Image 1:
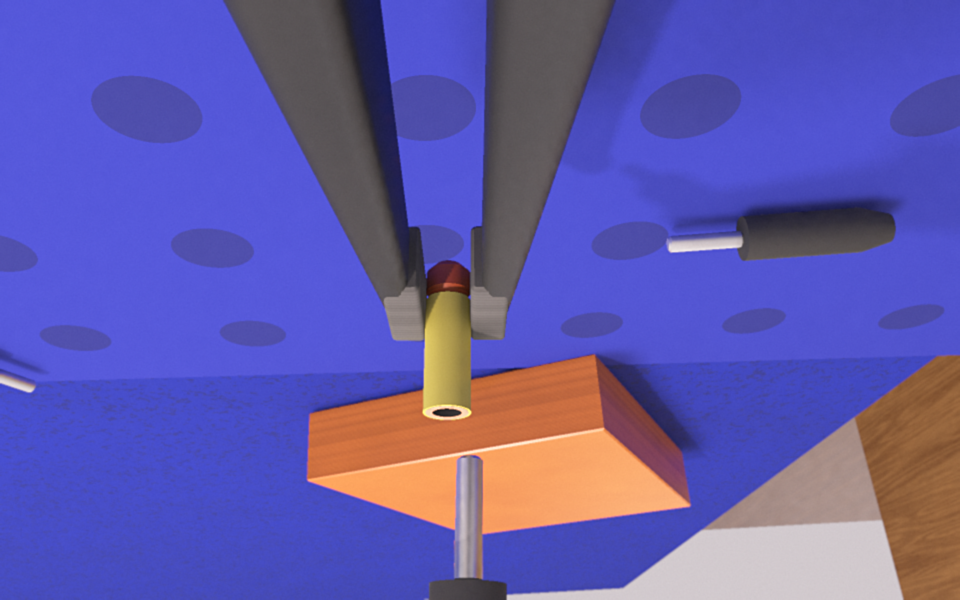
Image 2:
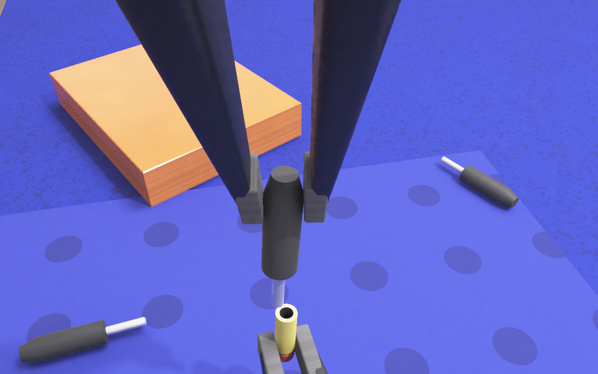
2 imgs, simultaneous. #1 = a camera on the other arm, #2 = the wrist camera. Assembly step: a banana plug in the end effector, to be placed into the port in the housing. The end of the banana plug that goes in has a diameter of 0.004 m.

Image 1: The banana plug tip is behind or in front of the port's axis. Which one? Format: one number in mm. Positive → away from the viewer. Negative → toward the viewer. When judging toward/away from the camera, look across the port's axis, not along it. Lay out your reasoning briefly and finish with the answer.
Image 1: tip at (469, 456), port at (447, 412)
Image 2: tip at (277, 303), port at (286, 313)
Let g be the gap along the axis, d the offset away from image 1's camera, and s the offset to the right in image 1
s ≈ 3.5 mm
In image 1 it looks 6.6 mm out along the axis: 0.95 g + 0.3 d = 6.6
In image 2 it looks 2.7 mm out along the axis: 0.59 g + 0.78 d - 0.22 s = 2.7
Solving: g = 7.3 mm, d = -1.1 mm
Answer: -1.1
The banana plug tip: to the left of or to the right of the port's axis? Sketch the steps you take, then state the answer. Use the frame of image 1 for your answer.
Tip at (469, 456), port at (447, 412)
Gap along the axis ≈ 7.2 mm
Pushed straight in, it lands at (469, 410)
Its miss has a component of 22.8 px to the right
Scale that way ≈ 6.49 px/mm
Offset = 22.8 / 6.49 = 3.5 mm
Answer: Right
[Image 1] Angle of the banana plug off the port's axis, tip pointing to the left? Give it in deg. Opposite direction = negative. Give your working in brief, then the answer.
Tip at (469, 456)
10 mm back along its center line: (468, 525)
If it were straight, that would be at (470, 525)
The difference has a component of 1.1 px to the left
At about 6.92 px/mm, that's 1.1 / 6.92 = 0.2 mm
Its rear end leans asin(0.2 / 10) = 1° that way, so its tip points to the right
Answer: -1
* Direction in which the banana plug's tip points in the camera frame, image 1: [0.01, -0.91, 0.42]
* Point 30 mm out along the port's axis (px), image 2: (289, 251)
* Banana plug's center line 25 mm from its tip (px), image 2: (280, 250)
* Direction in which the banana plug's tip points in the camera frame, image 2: [-0.06, 0.77, 0.63]
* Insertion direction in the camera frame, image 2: [-0.05, 0.76, 0.64]
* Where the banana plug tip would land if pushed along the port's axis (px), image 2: (276, 317)
